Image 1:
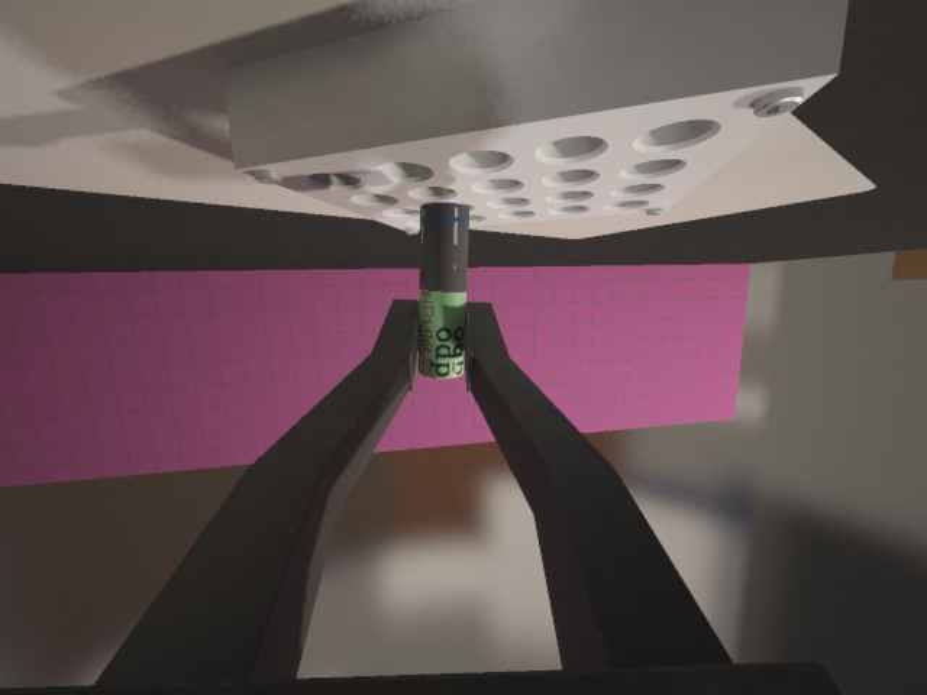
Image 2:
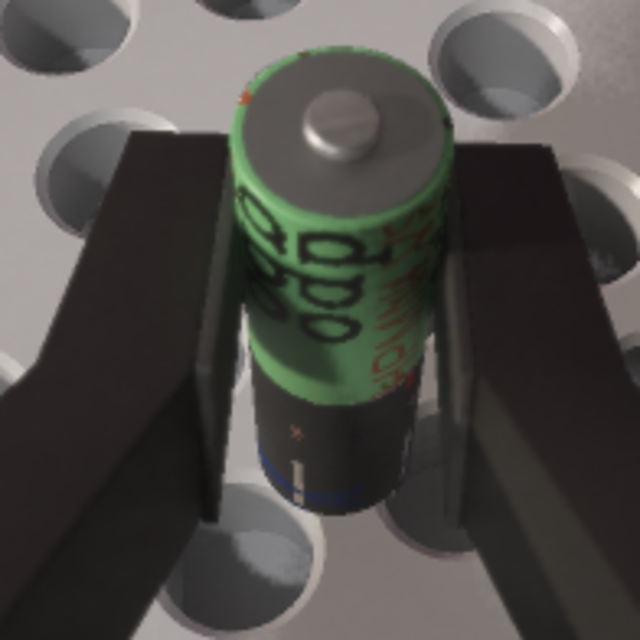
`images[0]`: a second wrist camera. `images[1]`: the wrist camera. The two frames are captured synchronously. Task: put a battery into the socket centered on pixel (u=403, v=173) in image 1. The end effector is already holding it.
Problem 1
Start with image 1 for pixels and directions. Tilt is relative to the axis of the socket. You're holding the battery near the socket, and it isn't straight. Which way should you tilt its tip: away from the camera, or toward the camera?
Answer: away

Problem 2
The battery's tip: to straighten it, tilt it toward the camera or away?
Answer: Away, by 2.1°.

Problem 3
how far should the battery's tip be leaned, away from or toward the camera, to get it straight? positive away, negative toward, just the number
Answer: +2.1°

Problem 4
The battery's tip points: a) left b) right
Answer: b

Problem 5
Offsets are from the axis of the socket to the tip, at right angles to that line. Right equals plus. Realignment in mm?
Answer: -12 mm

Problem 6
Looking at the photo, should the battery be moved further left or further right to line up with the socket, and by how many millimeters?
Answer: Further left, 12 mm
